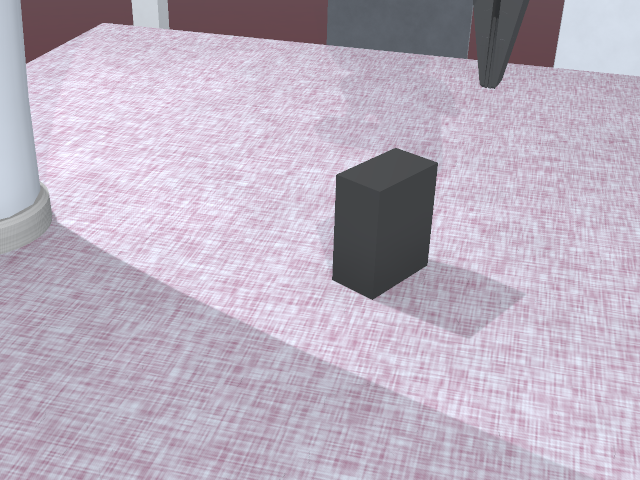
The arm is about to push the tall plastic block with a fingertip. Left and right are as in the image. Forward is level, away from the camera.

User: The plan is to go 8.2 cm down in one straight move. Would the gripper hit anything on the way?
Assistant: No.
